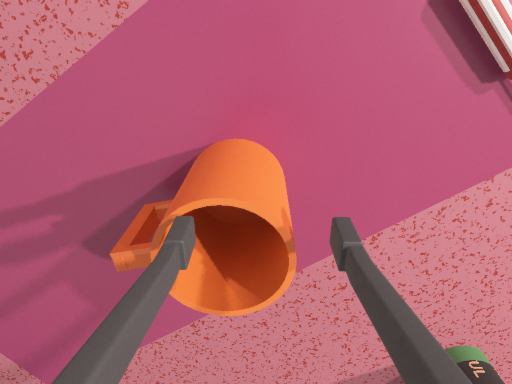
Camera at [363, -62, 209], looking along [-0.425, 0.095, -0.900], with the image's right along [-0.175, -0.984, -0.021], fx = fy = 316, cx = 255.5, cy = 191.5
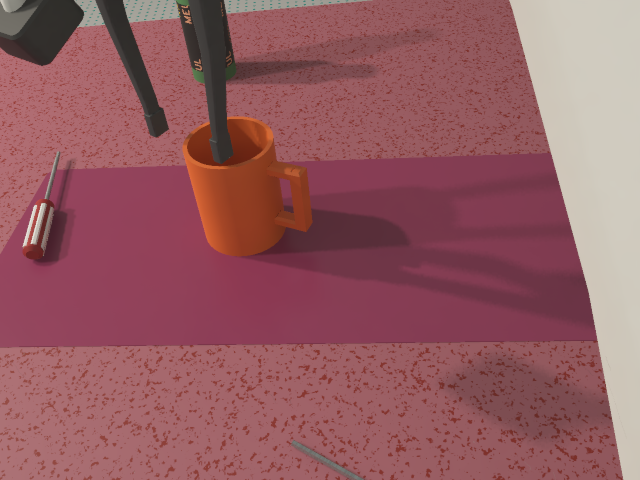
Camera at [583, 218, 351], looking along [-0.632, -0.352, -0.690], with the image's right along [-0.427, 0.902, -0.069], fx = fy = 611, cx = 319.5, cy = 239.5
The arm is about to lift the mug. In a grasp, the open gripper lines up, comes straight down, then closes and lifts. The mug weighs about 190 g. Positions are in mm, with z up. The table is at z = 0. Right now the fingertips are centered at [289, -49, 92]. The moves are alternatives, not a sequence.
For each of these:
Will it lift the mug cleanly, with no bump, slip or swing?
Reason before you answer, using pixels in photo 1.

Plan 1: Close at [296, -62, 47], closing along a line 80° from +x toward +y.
Open fingertips: [230, 171] and [337, 171]
Their height above the table: 47 mm
Way in: a finger hits the mug at [219, 204].
Answer: No

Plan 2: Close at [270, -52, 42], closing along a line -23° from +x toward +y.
Open fingertips: [261, 249] and [285, 165]
Their height above the table: 42 mm
Way in: a finger hits the mug at [250, 312].
Answer: No

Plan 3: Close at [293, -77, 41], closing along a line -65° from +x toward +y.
Open fingertips: [266, 194] and [356, 139]
Their height above the table: 41 mm
Way in: clear.
The fingers overlap it by 48 mm from their tips.
Width at the pads: 4 mm
Once gripped, the pads press on it about 5° from head-on.
Weight: about 190 g
Center of mass: [222, 212], 39 mm horizontally from the middle of where it's gripped
The pads can hold that.
Answer: Yes

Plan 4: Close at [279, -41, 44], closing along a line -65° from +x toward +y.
Open fingertips: [213, 225] and [295, 175]
Their height above the table: 44 mm
Way in: clear.
The fingers overlap it by 46 mm from their tips.
Width at the pads: 3 mm
Once gripped, the pads press on it head-on.
Weight: about 190 g
Center of mass: [222, 212], 39 mm horizontally from the middle of where it's gripped
The pads can hold that.
Answer: Yes

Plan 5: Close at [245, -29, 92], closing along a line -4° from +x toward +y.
Open fingertips: [228, 262] and [243, 349]
Their height above the table: 92 mm
Way in: clear.
Between the pads: nothing. They close 3 mm short of it.
Answer: No

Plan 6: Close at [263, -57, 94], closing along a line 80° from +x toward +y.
Open fingertips: [224, 276] and [352, 277]
Their height above the table: 94 mm
Way in: clear.
Between the pads: nothing. They close 5 mm short of it.
Answer: No
